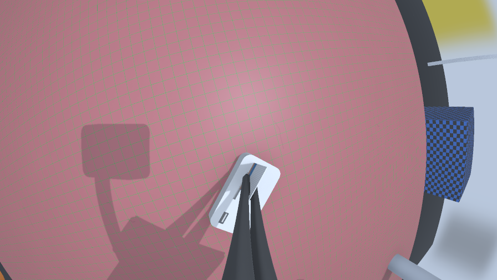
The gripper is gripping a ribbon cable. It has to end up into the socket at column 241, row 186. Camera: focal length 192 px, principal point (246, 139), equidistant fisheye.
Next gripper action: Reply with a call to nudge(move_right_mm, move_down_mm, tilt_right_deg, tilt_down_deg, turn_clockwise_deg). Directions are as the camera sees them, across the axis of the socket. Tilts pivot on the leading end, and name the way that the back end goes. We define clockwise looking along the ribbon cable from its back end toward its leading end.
nudge(-5.3, 9.4, 3, 7, -2)
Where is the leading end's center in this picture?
(247, 176)
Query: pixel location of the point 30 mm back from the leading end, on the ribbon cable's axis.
(256, 182)
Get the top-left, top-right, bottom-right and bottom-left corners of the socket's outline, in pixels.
(247, 172), (249, 173), (235, 199), (232, 198)
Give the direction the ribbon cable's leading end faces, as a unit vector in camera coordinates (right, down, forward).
[-0.22, 0.03, 0.98]
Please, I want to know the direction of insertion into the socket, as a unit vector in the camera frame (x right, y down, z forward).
[-0.28, -0.09, 0.96]
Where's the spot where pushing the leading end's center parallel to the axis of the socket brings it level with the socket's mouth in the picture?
(246, 175)
